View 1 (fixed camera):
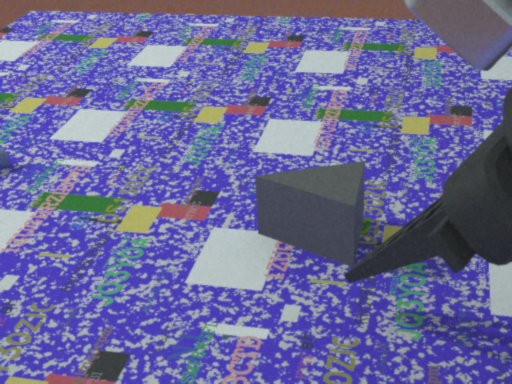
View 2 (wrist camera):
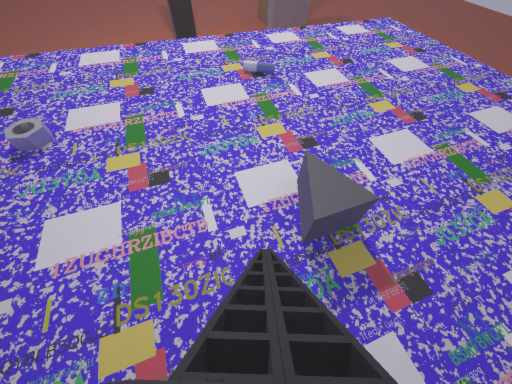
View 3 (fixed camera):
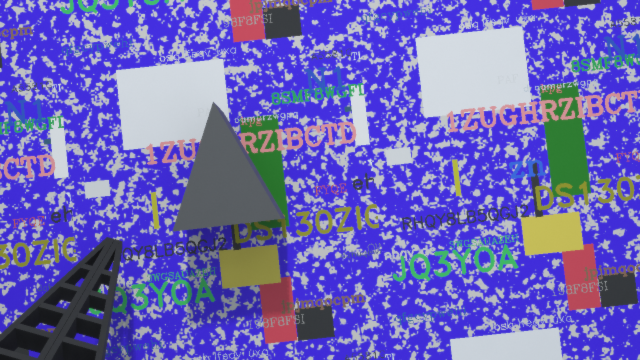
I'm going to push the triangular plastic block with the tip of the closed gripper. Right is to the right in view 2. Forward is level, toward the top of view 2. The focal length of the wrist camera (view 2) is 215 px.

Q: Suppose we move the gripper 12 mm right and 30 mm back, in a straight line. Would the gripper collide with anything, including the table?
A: No.

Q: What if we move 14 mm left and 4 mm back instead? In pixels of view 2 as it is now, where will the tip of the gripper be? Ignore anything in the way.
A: [245, 257]

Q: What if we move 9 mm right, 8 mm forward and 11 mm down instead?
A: [276, 247]
